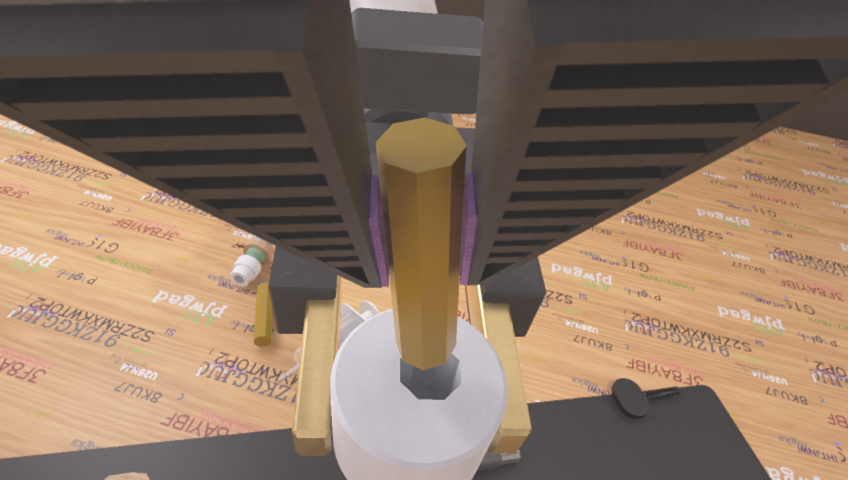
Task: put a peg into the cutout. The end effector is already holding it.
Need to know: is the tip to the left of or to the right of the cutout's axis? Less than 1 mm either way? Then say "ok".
left
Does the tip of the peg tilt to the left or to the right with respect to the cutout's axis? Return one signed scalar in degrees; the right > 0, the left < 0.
7
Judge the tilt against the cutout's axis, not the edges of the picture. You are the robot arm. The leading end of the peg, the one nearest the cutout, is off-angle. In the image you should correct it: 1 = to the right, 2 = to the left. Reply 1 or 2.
2
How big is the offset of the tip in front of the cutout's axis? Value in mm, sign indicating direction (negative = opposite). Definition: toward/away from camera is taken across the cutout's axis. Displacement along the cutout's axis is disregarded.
-3
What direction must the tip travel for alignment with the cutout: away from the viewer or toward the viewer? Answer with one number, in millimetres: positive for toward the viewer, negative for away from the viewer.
3
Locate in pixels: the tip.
(425, 343)
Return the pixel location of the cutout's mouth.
(430, 370)
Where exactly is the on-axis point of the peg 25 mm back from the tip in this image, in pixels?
(424, 279)
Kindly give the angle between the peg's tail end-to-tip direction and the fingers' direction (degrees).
15
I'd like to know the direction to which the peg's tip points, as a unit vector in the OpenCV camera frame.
[0.02, 0.68, 0.73]
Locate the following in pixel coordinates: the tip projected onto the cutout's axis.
(434, 355)
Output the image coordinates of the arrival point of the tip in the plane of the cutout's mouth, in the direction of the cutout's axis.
(422, 358)
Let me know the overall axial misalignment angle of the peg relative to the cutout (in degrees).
7
